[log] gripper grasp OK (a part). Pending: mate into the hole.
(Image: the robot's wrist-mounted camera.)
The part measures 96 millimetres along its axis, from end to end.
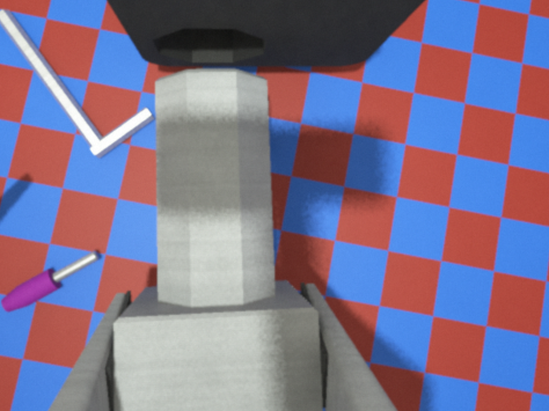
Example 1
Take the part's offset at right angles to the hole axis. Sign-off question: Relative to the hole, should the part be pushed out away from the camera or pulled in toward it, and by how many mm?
Out away from the camera, 3.5 mm
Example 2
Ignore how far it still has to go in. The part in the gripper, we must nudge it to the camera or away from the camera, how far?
Away from the camera, 3.5 mm.
